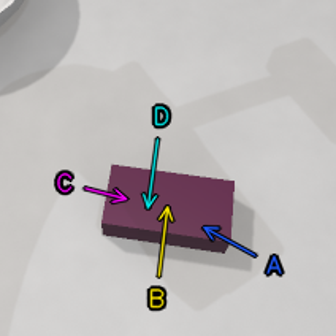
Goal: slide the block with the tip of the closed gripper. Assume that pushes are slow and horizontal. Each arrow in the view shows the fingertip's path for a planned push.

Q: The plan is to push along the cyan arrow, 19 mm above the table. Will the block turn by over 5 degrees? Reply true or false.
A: true
